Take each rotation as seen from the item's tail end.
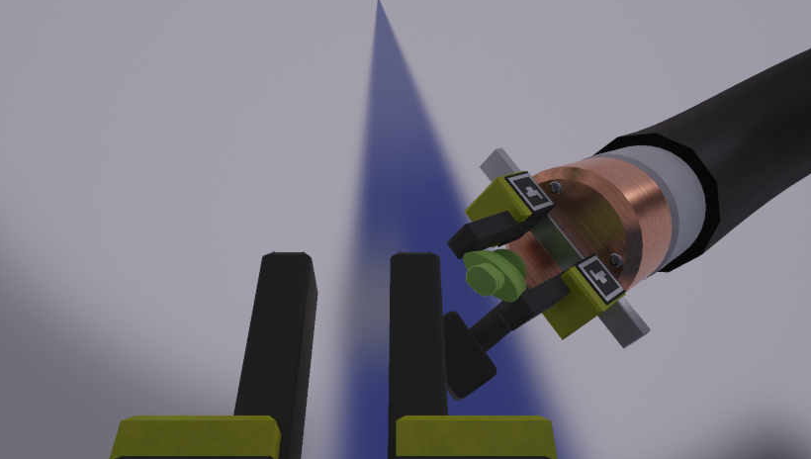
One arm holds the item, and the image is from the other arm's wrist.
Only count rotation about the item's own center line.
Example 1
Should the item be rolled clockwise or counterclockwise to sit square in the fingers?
counterclockwise
